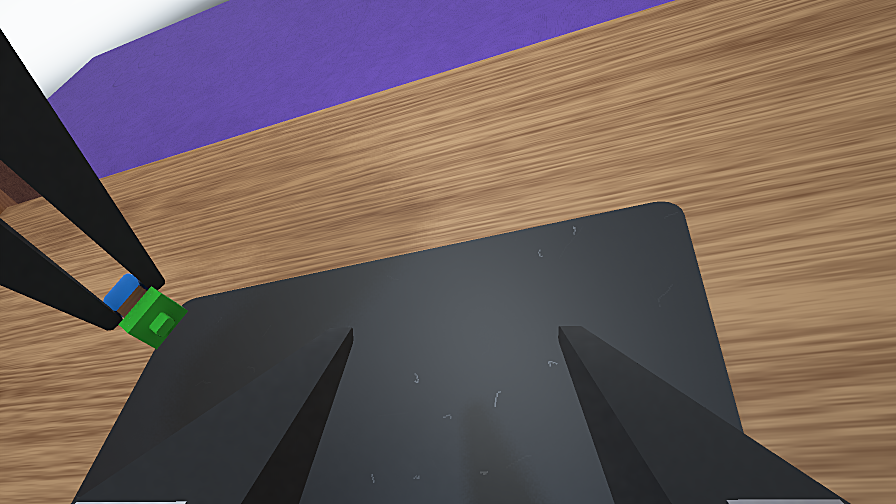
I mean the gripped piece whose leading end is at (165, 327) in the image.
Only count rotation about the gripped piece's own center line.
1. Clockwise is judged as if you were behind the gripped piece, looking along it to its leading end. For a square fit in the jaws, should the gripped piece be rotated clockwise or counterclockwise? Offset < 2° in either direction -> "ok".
counterclockwise
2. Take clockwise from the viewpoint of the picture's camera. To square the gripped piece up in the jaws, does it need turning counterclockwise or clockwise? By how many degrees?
clockwise, 8°
